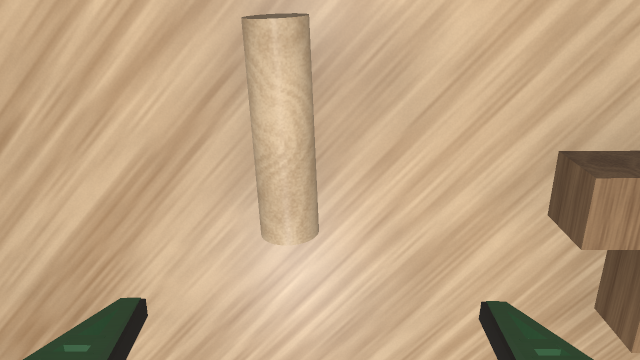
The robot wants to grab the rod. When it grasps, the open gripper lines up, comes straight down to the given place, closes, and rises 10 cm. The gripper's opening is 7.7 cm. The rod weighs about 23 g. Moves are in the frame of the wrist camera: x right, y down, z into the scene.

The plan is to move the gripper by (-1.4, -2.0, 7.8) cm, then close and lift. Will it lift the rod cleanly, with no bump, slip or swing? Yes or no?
No
